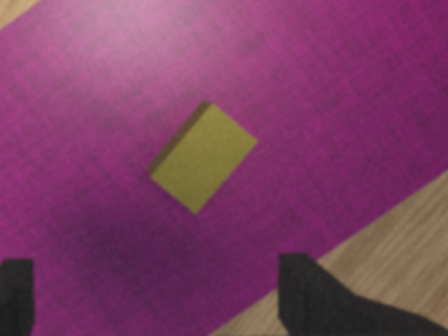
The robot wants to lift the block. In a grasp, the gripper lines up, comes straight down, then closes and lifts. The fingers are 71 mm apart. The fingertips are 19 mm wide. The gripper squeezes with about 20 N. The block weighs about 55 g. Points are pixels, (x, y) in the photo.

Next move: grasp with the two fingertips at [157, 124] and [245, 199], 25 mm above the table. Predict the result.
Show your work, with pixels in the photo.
Way in: clear.
The fingers overlap it by 4 mm from their tips.
Width at the pads: 35 mm
Once gripped, the pads press on it head-on.
Weight: about 55 g
Center of mass: [199, 154], 2 mm horizontally from the middle of where it's gripped
The pads can hold that.
Answer: It's held firmly, and lifts cleanly.
